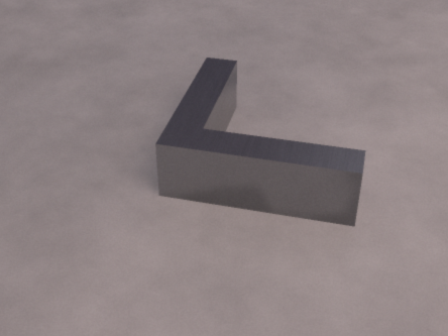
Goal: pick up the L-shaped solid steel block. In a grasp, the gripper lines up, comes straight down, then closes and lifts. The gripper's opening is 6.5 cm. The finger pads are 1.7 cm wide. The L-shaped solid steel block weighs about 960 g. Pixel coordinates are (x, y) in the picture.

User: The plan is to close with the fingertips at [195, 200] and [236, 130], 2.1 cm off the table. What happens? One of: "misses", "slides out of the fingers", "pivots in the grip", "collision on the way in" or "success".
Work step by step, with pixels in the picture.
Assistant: Way in: clear.
The fingers overlap it by 1.3 cm from their tips.
Width at the pads: 2.0 cm
Once gripped, the pads press on it head-on.
Weight: about 960 g
Center of mass: [233, 146], 2.3 cm horizontally from the middle of where it's gripped
The pads can hold that.
Answer: success
